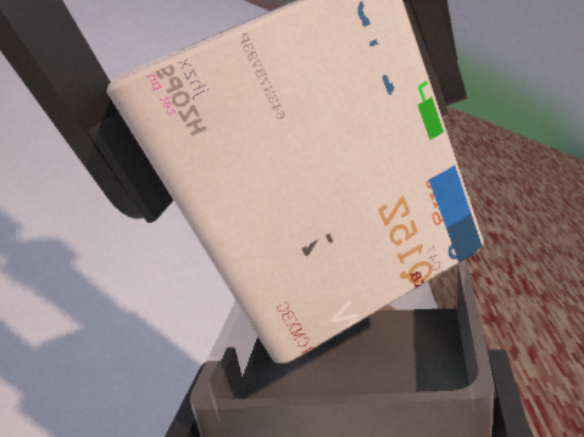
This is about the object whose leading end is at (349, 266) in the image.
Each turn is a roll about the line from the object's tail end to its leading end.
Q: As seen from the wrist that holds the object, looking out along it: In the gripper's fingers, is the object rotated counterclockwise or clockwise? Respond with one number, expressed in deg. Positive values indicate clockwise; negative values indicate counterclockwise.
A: -25.1

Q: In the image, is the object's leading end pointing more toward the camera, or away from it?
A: Away
